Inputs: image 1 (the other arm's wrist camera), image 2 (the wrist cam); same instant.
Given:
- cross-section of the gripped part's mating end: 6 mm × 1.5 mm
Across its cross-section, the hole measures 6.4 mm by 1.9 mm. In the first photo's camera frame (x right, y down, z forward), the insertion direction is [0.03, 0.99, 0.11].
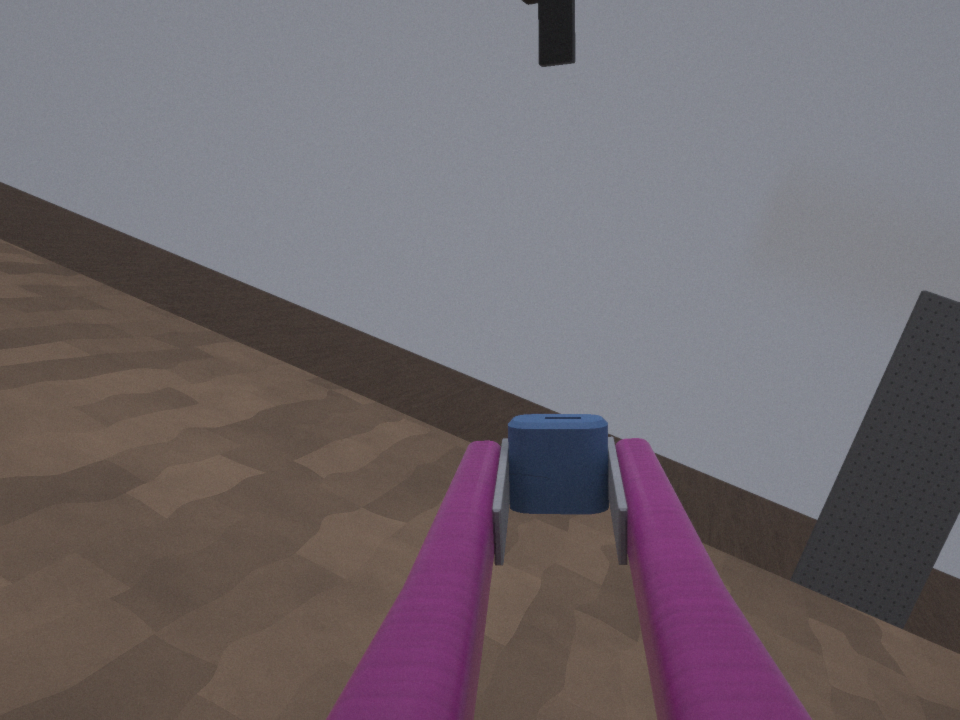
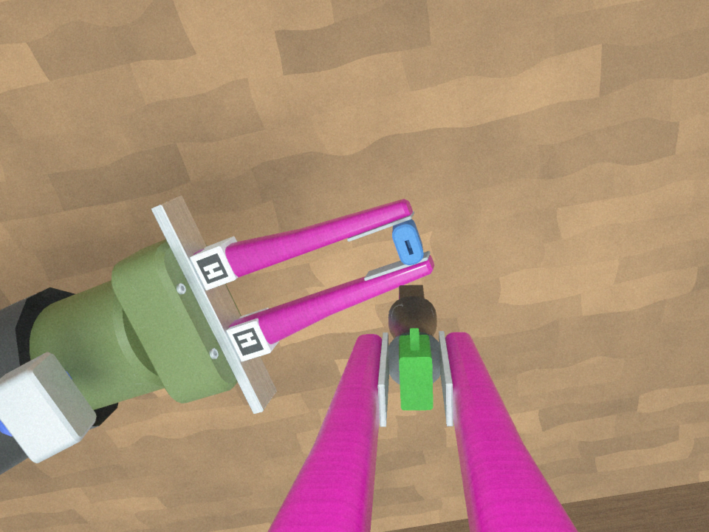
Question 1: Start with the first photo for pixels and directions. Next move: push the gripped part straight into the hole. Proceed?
No. Roll the gripped part 17° counterclockwise, as seen from its back end. Then slide it straight in.
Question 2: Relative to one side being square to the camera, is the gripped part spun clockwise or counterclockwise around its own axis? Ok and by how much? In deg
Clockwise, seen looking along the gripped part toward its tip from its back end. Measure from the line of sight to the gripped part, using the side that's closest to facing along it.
clockwise, 19°
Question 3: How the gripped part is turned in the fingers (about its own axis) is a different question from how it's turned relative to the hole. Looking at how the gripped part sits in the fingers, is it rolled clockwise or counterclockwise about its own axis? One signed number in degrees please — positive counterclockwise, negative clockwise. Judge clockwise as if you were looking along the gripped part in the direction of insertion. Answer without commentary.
0
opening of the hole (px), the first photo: x=562, y=417
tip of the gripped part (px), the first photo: x=556, y=64
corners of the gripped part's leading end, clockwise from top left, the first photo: x=538, y=65, x=572, y=61, x=575, y=63, x=541, y=67
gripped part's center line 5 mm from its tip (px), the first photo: x=556, y=33
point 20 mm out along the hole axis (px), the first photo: x=561, y=305
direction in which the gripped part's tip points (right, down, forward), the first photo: [0.02, 0.99, 0.11]
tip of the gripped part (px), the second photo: x=410, y=293
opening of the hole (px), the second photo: x=409, y=247
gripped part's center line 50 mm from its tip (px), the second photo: x=414, y=359
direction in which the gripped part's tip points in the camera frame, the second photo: [0.07, -0.28, 0.96]
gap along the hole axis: 60.9 mm
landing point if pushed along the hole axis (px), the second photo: x=408, y=247
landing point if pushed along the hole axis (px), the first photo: x=562, y=417
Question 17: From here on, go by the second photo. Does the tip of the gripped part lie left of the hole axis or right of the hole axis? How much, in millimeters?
left, 0.1 mm
